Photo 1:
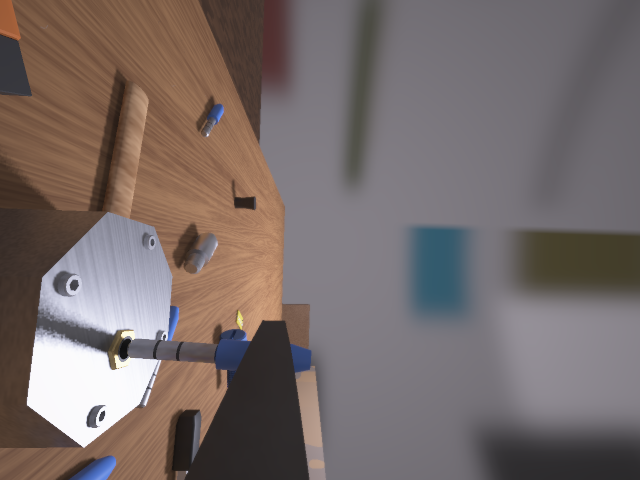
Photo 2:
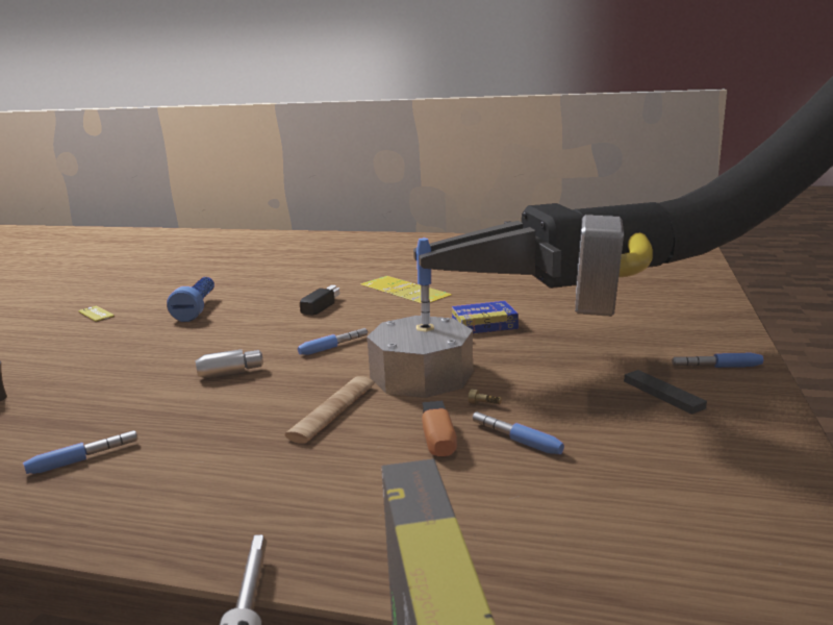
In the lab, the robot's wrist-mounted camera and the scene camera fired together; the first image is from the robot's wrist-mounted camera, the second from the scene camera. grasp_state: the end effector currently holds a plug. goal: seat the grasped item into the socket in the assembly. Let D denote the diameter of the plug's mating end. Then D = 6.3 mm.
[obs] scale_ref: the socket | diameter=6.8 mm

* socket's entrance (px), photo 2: (425, 326)
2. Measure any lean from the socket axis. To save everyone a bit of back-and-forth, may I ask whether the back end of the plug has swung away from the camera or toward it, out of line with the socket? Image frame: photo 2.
Away
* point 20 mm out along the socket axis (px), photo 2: (424, 300)
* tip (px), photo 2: (426, 323)
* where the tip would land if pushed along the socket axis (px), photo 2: (426, 326)
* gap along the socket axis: 0.2 cm
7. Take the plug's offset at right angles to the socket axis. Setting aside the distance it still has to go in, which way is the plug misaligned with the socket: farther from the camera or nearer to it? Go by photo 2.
Nearer
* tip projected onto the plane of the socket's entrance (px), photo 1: (124, 347)
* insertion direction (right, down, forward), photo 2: [0.04, 0.94, 0.34]
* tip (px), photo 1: (130, 347)
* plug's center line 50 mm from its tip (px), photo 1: (277, 357)
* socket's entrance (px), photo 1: (125, 348)
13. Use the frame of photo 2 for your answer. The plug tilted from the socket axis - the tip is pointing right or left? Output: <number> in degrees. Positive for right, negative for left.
-0.5
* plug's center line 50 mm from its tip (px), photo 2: (423, 255)
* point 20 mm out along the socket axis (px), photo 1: (185, 349)
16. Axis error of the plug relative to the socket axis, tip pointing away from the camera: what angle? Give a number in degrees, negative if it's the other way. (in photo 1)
-1.5
